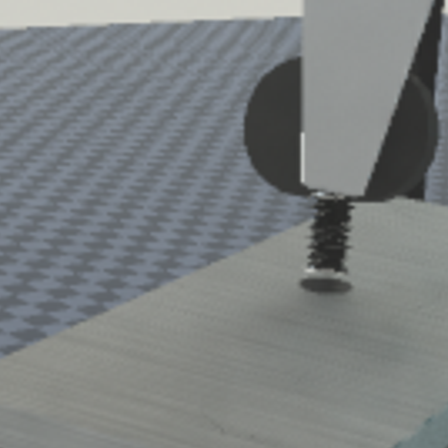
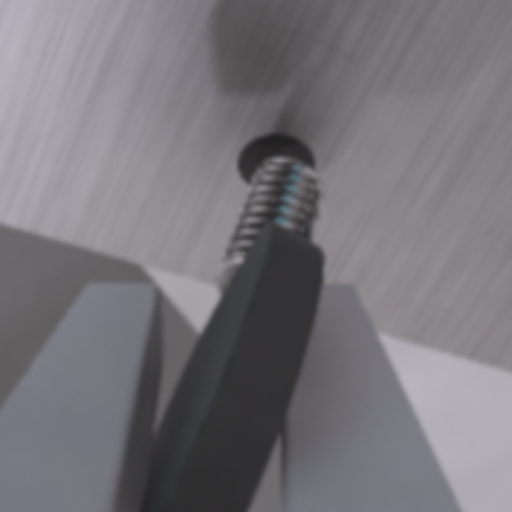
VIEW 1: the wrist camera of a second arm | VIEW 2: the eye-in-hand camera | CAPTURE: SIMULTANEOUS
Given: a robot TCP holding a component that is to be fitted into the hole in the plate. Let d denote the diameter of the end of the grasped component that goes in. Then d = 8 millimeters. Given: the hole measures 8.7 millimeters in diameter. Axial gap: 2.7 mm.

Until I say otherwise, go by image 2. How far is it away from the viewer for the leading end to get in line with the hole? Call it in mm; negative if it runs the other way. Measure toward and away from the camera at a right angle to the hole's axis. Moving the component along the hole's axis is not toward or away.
0
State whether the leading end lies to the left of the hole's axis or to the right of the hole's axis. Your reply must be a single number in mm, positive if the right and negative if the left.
+2
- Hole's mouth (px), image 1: (325, 285)
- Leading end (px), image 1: (326, 272)
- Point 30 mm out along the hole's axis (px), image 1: (341, 103)
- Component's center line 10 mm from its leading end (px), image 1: (332, 210)
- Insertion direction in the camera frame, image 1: [-0.10, 0.95, 0.28]
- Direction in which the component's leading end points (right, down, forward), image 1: [-0.10, 1.00, 0.00]
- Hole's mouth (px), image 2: (276, 164)
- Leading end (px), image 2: (290, 185)
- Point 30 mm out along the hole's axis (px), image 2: (271, 498)
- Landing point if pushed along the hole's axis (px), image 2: (290, 164)
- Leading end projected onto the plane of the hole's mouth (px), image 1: (324, 288)
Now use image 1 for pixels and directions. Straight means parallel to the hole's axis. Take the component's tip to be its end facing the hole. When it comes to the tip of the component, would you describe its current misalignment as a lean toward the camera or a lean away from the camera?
Toward
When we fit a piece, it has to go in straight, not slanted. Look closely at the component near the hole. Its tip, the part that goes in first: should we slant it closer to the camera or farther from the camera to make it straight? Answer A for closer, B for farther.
B
